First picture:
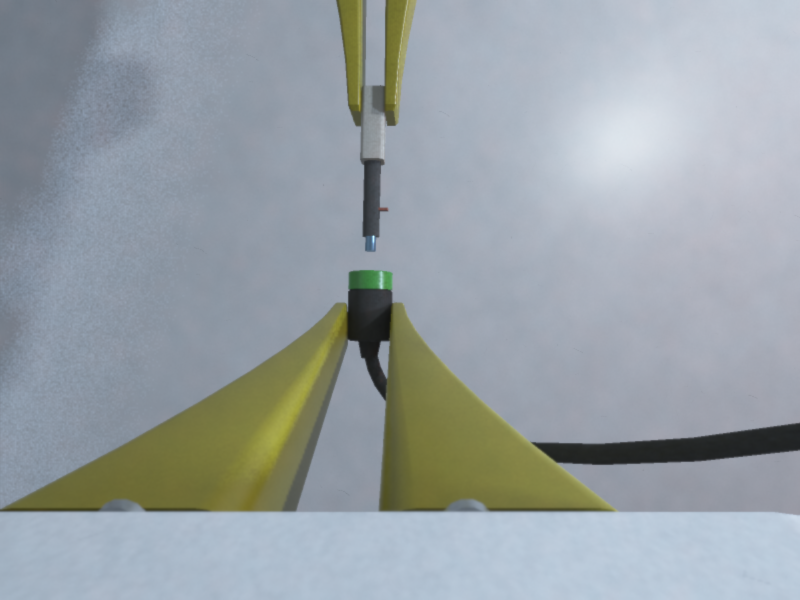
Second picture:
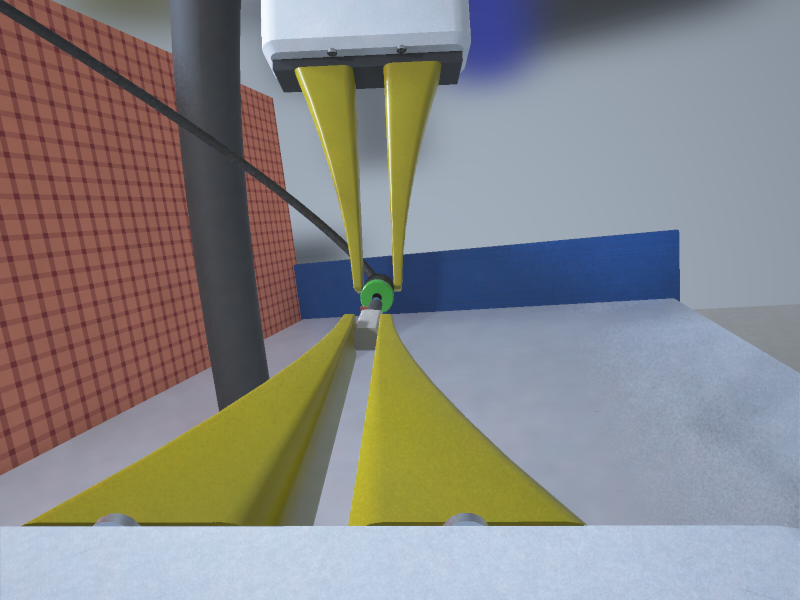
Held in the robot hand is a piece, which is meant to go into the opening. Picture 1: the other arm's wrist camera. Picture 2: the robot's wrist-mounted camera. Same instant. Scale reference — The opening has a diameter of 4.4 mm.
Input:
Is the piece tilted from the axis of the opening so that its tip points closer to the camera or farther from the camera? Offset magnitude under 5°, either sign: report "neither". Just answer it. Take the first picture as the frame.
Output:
neither
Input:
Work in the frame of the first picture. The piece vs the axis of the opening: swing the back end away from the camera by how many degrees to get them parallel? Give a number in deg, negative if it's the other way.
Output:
0
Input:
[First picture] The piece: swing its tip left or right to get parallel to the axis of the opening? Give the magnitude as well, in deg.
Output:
0°
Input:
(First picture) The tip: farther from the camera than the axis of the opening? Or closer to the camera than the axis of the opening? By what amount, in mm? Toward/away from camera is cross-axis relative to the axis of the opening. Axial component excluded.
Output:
0.0 mm
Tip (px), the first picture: (370, 251)
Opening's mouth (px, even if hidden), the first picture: (370, 272)
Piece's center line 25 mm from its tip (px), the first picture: (372, 181)
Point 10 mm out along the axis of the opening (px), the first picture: (371, 244)
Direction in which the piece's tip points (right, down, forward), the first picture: [-0.02, 1.00, -0.04]
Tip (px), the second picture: (376, 301)
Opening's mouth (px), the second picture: (376, 298)
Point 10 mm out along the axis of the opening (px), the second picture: (375, 302)
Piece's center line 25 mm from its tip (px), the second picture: (372, 315)
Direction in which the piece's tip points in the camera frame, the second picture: [0.01, -0.20, 0.98]
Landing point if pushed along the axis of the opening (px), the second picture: (377, 297)
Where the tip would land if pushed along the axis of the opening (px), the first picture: (370, 272)
